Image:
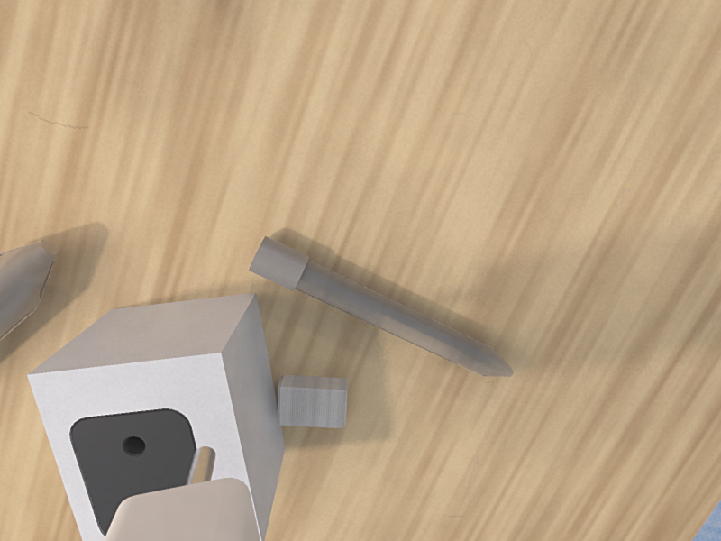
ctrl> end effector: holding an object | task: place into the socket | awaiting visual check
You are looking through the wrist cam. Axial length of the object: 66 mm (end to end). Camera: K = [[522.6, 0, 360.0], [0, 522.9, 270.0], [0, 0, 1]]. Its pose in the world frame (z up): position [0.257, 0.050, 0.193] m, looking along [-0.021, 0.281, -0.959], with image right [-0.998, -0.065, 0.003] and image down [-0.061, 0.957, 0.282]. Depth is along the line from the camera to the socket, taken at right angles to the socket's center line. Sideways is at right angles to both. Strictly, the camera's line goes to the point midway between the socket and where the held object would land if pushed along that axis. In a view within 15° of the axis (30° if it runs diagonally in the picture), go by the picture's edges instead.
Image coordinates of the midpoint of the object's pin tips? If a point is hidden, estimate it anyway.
[214, 492]

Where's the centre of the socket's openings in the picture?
[143, 478]

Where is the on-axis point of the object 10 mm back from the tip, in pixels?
[208, 527]

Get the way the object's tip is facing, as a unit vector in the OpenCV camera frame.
[-0.14, -0.26, 0.96]

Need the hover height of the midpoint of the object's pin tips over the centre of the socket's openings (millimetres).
20.3 mm

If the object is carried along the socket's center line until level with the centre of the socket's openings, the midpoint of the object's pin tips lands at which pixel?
[236, 436]

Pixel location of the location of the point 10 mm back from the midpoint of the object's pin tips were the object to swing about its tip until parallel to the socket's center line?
[200, 528]

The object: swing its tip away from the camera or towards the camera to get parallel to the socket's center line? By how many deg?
Towards, 5 degrees

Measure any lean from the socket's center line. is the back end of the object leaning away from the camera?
no

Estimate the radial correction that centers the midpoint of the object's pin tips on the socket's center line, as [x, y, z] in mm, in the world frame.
[23.6, 13.8, 0.0]

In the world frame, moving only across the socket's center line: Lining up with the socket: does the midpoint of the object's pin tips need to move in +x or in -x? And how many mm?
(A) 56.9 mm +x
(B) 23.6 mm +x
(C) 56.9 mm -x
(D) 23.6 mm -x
B

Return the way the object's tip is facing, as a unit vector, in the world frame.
[0.14, 0.03, -0.99]

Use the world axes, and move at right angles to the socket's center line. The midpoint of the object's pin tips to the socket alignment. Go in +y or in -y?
+y

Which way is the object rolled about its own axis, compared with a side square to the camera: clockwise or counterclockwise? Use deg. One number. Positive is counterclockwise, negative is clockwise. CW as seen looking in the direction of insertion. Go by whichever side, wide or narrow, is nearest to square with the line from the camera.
20

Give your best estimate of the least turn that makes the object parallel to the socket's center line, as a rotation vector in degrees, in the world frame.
[-2, 8, 0]

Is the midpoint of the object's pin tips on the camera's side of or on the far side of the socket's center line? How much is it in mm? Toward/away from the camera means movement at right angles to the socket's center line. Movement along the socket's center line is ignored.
Camera's side, 22.2 mm

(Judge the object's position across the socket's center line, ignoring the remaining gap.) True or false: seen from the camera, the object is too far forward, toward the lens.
True

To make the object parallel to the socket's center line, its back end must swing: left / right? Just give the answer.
Left

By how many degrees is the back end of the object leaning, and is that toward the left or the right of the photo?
7°, toward the right.
